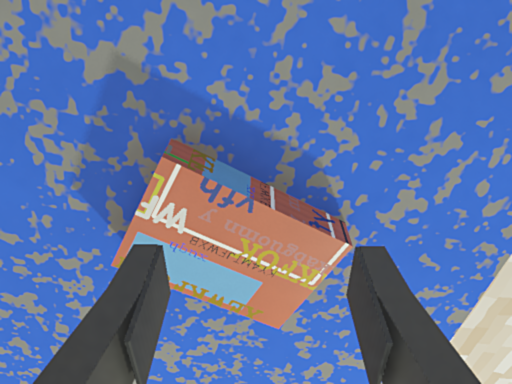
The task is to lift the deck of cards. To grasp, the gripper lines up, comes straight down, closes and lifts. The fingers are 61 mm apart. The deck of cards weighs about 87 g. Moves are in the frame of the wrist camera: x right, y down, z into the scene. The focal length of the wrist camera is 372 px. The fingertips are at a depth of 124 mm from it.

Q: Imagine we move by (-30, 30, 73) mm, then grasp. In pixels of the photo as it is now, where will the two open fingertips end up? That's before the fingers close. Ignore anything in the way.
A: (143, 296) and (258, 297)

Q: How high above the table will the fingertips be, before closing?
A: 10 mm

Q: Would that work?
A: No

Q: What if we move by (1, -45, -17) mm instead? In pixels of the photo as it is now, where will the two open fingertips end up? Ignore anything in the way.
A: (157, 127) and (368, 128)

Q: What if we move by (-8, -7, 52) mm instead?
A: (177, 231) and (305, 232)

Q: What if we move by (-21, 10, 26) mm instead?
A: (130, 282) and (281, 283)

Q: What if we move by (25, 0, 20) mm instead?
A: (245, 258) and (402, 260)

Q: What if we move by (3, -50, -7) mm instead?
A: (172, 115) and (366, 116)

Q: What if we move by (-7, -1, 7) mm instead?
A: (152, 262) and (326, 264)

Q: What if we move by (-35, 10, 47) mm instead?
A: (116, 270) and (248, 271)
